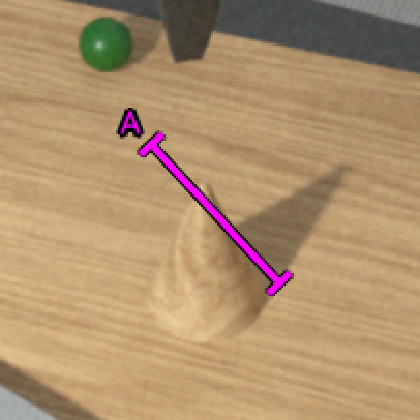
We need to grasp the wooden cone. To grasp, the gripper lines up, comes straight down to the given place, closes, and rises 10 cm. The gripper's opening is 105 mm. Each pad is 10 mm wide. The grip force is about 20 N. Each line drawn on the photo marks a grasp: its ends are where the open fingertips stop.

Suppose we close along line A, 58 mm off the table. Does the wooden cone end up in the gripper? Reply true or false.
true
